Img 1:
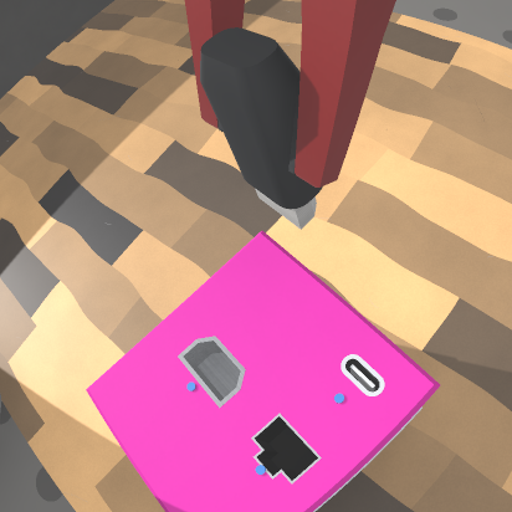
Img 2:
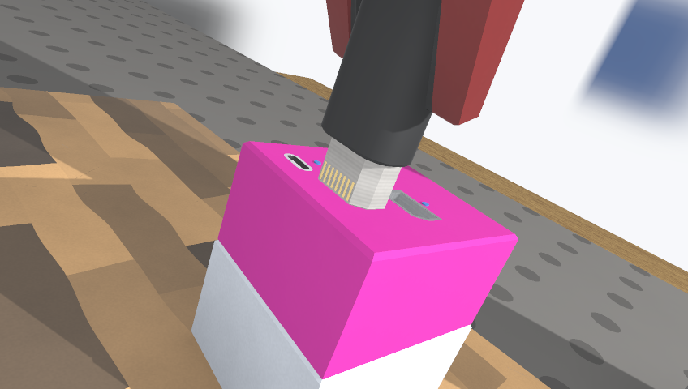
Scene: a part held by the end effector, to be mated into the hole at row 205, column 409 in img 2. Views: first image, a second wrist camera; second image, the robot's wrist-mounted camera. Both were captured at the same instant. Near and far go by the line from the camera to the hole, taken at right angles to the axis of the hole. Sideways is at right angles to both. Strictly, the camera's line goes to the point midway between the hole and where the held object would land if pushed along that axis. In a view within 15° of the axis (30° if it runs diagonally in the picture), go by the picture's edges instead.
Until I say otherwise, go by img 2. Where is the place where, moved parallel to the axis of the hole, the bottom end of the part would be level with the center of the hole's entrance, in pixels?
(329, 238)
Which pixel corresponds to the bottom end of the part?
(346, 191)
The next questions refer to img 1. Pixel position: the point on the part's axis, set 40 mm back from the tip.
(241, 55)
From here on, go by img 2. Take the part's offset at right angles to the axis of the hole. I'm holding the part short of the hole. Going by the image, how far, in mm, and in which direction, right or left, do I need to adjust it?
13.7 mm, right
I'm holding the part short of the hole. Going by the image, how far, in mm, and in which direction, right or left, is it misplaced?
13.7 mm, left
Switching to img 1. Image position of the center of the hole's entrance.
(213, 367)
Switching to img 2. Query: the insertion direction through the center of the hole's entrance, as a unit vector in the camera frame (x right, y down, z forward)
[-0.32, 0.88, 0.36]
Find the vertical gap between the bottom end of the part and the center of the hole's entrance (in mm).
10.3 mm
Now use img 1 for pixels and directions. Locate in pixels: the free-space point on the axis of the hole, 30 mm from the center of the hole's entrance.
(153, 320)
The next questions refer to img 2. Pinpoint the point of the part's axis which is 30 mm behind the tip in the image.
(408, 26)
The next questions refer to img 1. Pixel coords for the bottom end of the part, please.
(290, 203)
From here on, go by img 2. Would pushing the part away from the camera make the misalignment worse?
No
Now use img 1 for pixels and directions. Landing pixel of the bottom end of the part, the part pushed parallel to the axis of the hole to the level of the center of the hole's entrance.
(297, 227)
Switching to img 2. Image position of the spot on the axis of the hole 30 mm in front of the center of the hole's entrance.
(456, 97)
